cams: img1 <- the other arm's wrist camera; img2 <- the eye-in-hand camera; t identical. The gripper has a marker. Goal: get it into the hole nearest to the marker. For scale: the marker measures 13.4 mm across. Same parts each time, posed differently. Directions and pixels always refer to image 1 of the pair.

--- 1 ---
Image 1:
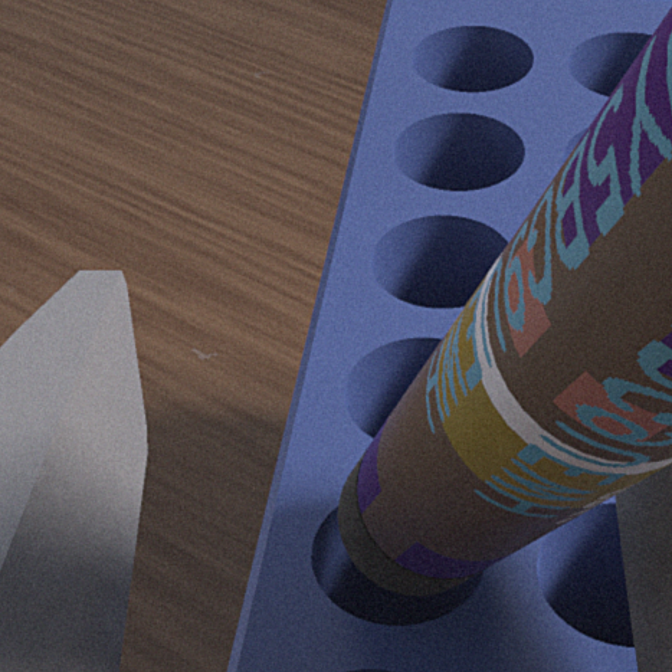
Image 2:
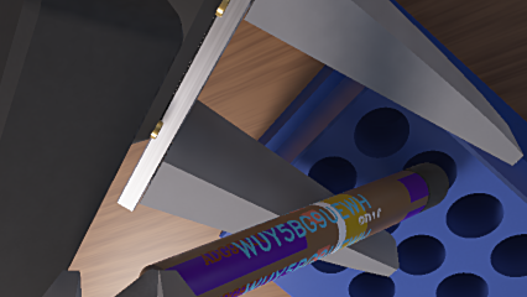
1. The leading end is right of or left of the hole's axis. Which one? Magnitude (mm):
Right, 1 mm
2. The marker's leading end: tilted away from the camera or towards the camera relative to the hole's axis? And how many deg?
Away, 30°
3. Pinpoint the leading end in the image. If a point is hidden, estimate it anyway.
(414, 518)

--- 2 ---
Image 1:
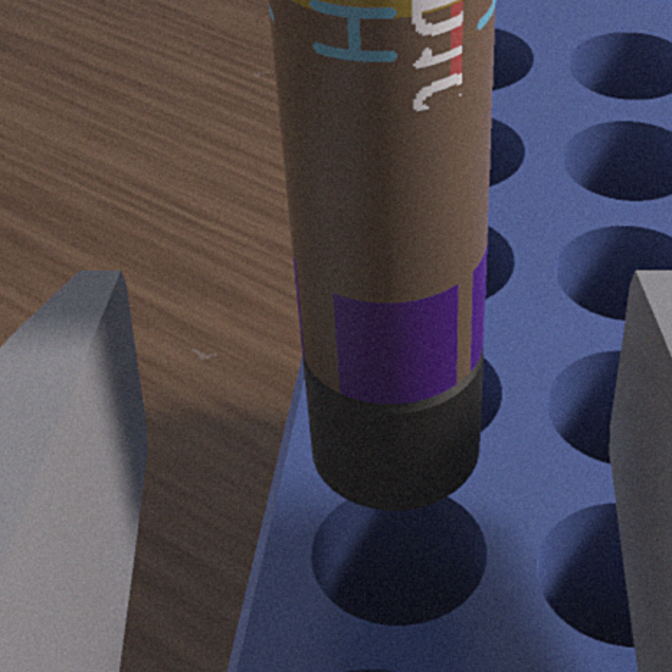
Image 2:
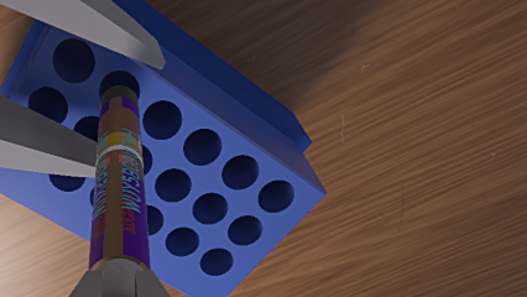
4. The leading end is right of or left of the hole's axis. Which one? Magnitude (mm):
0 mm
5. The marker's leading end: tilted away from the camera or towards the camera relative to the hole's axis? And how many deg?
0°
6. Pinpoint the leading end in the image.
(395, 453)

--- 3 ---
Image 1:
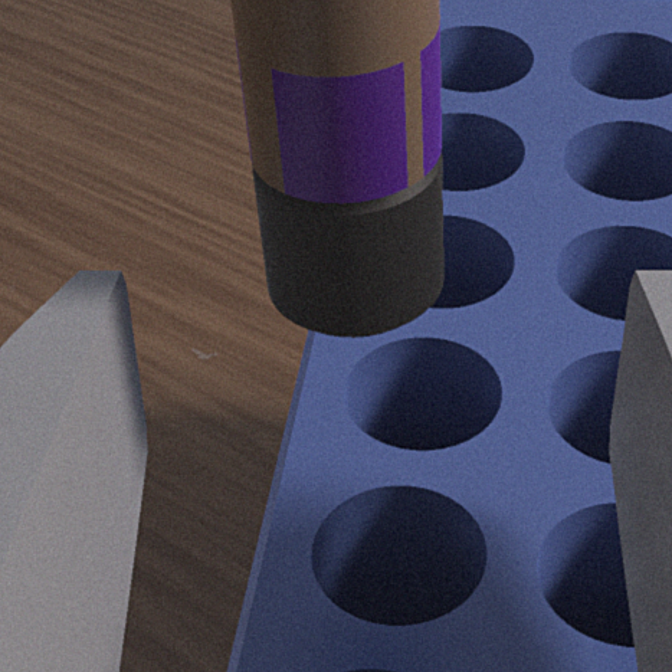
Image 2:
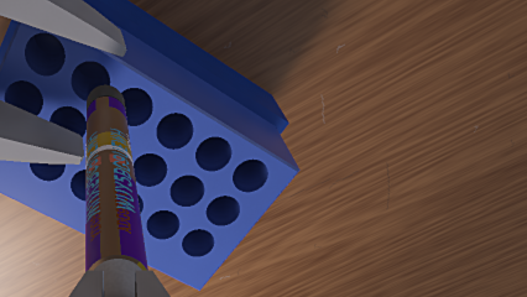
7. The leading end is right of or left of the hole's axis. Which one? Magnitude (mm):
Left, 3 mm
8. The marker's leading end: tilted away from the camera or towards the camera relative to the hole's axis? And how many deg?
Towards, 2°
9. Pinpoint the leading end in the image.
(356, 288)
